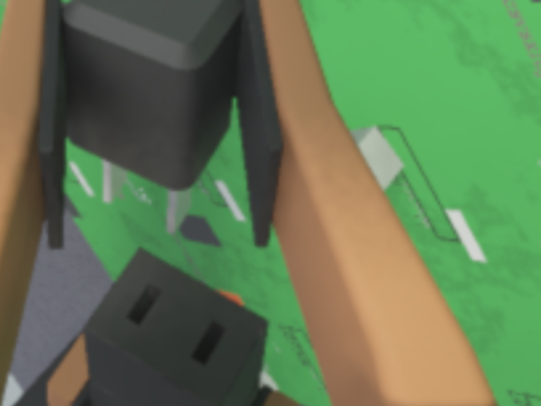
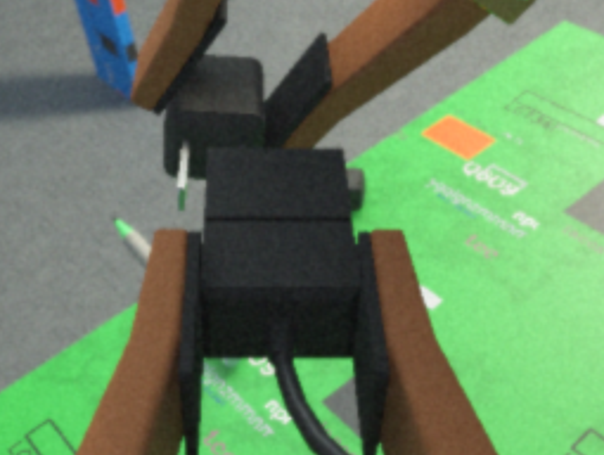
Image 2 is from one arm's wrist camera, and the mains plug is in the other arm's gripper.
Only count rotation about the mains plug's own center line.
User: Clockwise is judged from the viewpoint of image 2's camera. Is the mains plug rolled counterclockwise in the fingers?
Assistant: yes
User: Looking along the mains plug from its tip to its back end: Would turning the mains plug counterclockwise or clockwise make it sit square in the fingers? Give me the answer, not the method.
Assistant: clockwise
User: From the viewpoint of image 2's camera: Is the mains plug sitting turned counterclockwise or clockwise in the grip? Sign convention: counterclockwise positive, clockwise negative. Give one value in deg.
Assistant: 30
